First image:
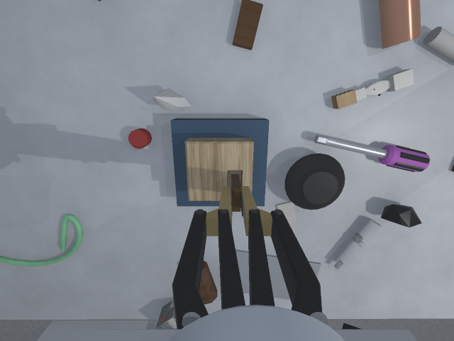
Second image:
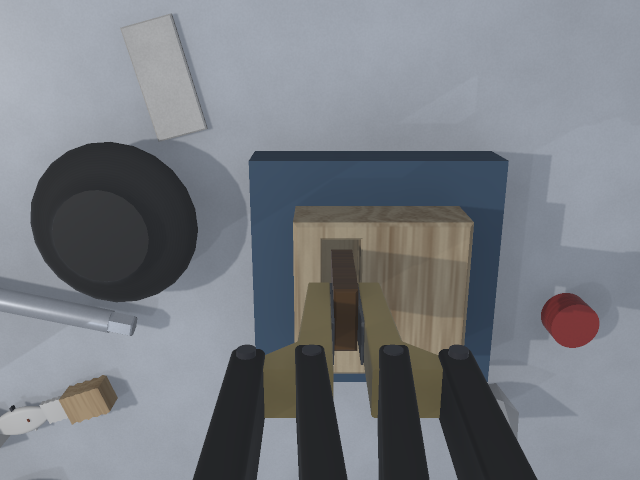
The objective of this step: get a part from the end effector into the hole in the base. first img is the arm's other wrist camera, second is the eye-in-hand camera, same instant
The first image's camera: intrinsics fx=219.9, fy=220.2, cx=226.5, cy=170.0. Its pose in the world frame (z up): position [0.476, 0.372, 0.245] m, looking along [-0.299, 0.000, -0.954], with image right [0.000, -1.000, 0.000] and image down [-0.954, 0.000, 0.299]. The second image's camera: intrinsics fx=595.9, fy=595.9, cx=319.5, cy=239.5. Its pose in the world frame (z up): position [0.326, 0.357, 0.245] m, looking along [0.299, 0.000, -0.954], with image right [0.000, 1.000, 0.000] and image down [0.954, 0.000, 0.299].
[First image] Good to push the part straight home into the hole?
Yes. It's lined up and straight, so slide it straight in.
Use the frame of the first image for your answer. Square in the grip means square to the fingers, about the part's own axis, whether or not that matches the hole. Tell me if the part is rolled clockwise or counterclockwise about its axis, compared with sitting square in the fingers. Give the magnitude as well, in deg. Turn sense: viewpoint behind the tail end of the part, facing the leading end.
0°
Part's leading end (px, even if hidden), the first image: (234,183)
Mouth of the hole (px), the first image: (234,183)
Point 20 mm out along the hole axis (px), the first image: (235,191)
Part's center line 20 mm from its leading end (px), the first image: (235,191)
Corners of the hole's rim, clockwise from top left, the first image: (227,170), (242,170), (241,196), (227,196)
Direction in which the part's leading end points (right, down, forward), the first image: [0.00, -0.30, 0.95]
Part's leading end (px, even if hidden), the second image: (341,275)
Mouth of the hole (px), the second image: (341,275)
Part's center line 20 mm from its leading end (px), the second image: (343,297)
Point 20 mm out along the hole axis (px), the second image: (343,297)
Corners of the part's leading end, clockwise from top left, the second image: (333,251), (349,251), (348,299), (333,299)
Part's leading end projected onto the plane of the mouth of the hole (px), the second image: (341,275)
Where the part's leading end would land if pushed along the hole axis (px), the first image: (234,183)
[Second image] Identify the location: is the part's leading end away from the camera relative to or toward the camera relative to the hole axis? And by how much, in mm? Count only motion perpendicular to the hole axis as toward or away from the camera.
0.0 mm
